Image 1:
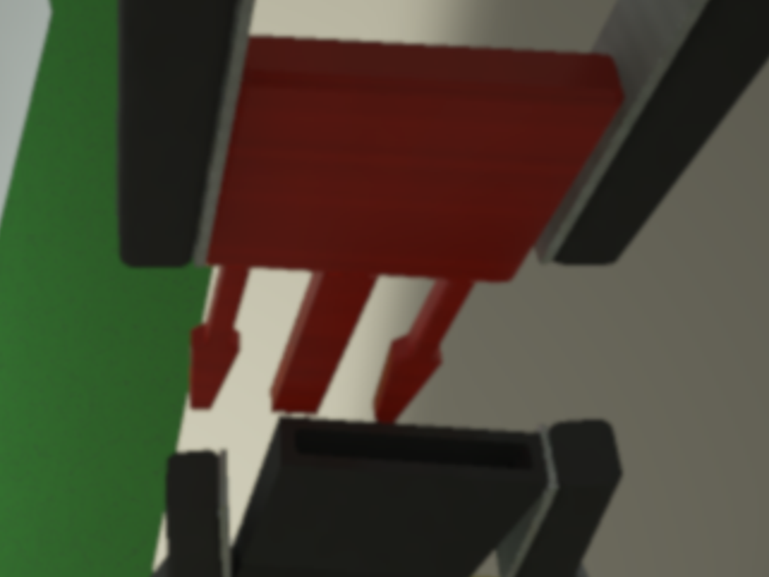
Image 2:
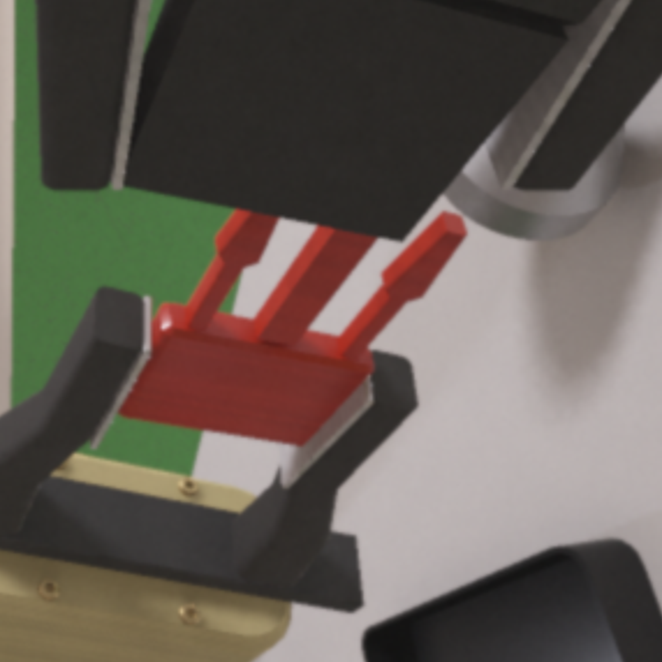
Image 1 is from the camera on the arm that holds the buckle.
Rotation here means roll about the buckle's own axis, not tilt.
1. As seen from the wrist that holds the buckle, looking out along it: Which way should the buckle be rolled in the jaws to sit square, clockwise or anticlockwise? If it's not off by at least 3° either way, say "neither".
Anticlockwise
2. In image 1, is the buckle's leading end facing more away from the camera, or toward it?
Away
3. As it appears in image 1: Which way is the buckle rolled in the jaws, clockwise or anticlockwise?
Clockwise
